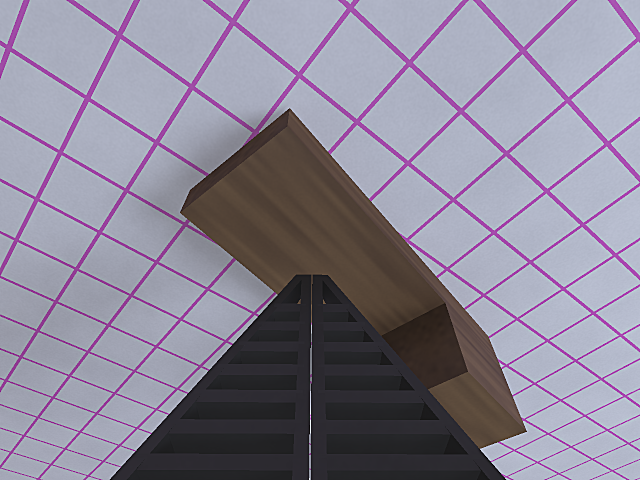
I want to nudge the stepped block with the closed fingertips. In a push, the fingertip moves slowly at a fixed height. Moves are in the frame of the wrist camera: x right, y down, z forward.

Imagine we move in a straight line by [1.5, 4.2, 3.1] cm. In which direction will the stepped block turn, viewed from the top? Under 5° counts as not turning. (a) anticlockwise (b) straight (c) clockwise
a
